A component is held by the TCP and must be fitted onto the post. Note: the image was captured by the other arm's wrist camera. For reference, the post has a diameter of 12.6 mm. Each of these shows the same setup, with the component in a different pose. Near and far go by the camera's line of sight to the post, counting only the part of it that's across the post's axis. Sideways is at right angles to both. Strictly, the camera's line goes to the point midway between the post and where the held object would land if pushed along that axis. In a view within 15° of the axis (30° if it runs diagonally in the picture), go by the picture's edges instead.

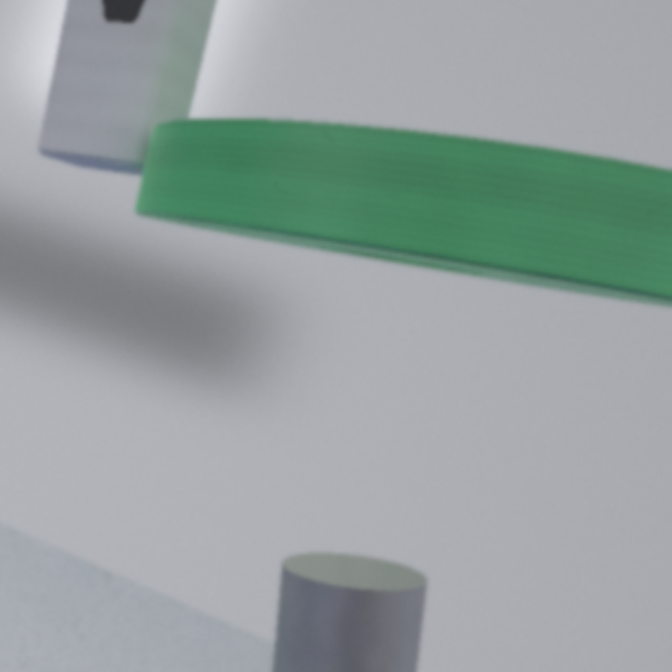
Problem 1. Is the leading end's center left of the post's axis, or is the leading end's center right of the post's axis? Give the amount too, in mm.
right, 0.9 mm
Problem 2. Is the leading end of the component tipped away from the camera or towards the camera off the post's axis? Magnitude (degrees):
away, 2 degrees

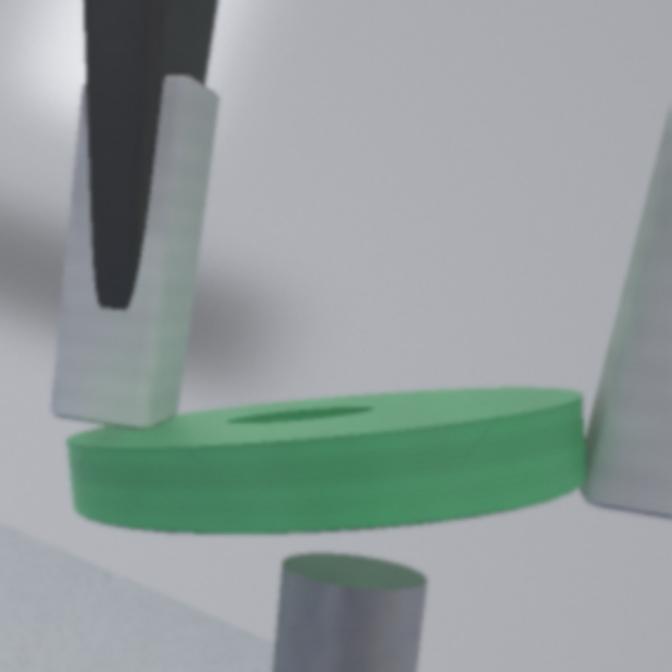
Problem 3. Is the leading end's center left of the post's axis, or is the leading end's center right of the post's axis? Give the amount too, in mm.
left, 5.0 mm
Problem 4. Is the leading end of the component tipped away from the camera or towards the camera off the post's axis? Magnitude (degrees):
towards, 1 degree

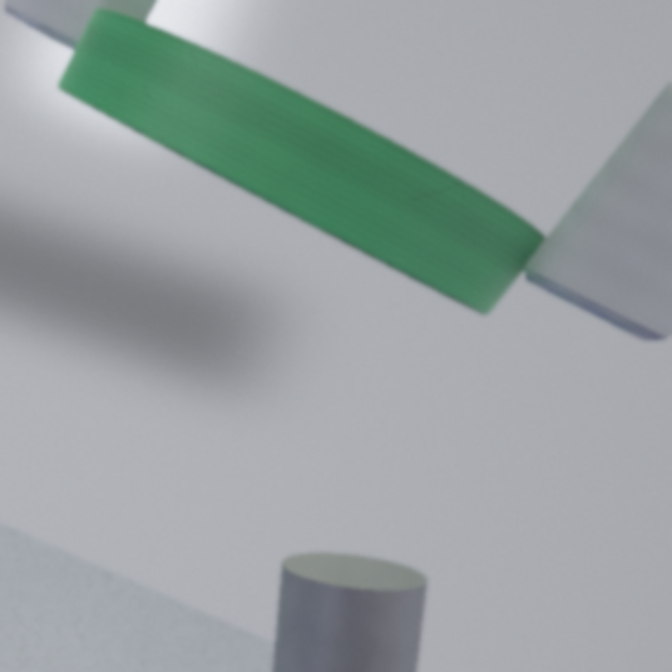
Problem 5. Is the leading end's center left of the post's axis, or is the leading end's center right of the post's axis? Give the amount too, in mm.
left, 10.9 mm
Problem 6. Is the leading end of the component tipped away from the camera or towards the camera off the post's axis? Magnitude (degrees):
away, 5 degrees

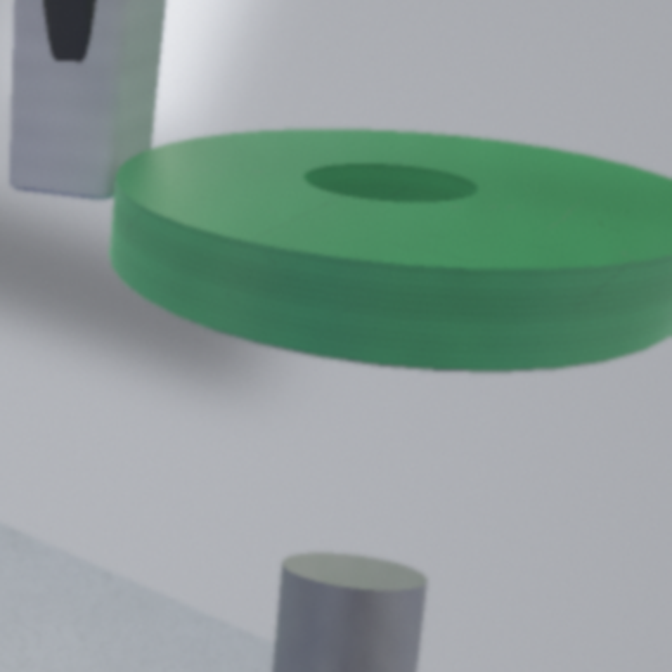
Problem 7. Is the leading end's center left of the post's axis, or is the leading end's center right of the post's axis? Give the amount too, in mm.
left, 1.3 mm
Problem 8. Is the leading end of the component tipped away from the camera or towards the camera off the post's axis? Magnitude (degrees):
away, 20 degrees
